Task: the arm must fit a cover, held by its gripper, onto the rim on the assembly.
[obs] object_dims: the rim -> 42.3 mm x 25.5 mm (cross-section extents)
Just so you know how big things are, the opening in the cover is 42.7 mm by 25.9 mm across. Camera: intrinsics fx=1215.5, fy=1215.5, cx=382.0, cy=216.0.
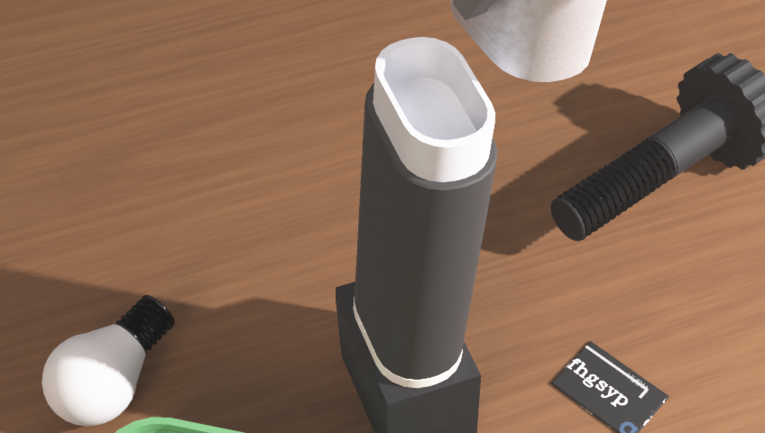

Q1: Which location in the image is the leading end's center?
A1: [519, 30]
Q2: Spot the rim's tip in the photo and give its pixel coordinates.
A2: [434, 90]
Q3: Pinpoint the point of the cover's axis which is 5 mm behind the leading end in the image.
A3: [522, 15]
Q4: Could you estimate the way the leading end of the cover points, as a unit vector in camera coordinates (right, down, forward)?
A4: [-0.10, 0.69, 0.72]
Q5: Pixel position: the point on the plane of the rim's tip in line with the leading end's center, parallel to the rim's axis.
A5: [518, 35]
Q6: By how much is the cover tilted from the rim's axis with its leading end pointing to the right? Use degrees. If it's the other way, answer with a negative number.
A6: -2
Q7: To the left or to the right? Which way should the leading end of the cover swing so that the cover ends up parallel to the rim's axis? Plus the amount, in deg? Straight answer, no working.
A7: right, 2°
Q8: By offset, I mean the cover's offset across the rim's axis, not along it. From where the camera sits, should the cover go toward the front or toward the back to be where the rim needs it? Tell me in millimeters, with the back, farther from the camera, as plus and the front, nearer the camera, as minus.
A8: -26.3 mm
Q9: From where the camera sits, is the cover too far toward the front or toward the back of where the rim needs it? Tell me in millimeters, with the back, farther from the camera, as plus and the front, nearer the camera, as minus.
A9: +26.3 mm
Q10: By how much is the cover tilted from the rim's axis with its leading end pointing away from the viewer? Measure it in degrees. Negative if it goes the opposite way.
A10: -5
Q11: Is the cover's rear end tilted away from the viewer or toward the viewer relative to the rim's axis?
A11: away
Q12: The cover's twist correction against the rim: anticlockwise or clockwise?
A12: The twist correction is clockwise.
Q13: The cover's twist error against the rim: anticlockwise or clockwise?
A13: The twist error is anticlockwise.
